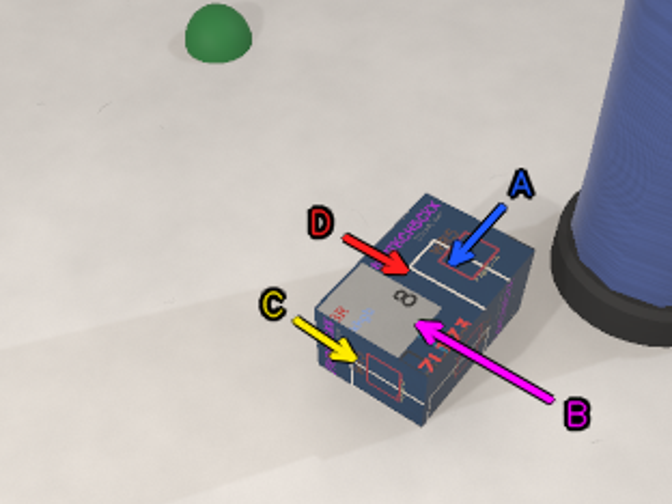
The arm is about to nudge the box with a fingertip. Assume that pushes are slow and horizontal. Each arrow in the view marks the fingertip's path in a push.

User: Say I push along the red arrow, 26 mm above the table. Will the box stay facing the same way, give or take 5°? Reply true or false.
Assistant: false
